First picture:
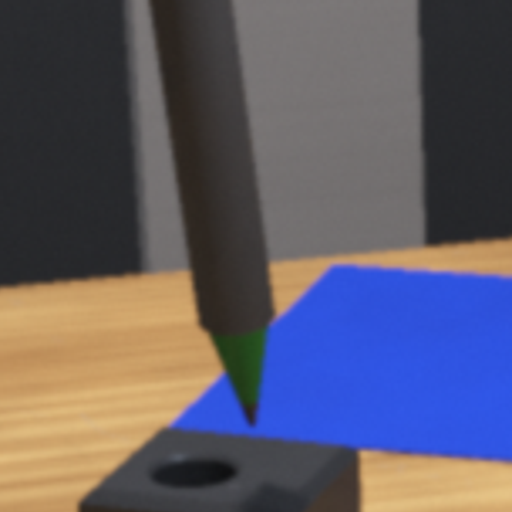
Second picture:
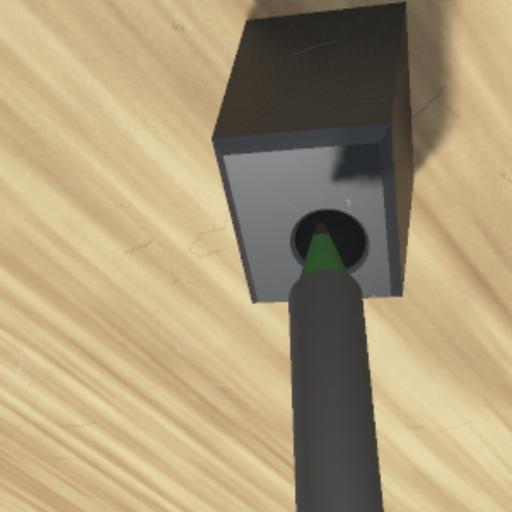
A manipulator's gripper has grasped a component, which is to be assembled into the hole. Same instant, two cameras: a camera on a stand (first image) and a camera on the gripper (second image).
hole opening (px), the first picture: (194, 470)
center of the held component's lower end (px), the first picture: (252, 425)
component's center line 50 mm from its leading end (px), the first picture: (208, 123)
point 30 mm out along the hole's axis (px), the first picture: (183, 285)
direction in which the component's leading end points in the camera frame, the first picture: [0.07, 0.86, 0.50]
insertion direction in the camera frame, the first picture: [0.01, 0.93, 0.37]
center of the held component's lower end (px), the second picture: (320, 224)
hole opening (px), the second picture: (329, 244)
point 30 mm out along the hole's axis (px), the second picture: (310, 361)
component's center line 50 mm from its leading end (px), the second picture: (335, 454)
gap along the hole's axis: 0.0087 m
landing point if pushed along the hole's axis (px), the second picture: (326, 193)
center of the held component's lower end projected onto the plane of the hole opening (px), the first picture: (255, 478)

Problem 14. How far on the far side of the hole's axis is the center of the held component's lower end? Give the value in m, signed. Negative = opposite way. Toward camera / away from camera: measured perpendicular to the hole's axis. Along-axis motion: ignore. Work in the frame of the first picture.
-0.0048

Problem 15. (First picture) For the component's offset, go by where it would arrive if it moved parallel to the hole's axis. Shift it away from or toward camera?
Away

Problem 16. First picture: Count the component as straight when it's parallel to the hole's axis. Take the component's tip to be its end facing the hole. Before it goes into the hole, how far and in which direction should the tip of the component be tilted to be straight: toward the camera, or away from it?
8° toward the camera

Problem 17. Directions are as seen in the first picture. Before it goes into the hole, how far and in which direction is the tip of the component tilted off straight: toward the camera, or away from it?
8° away from the camera
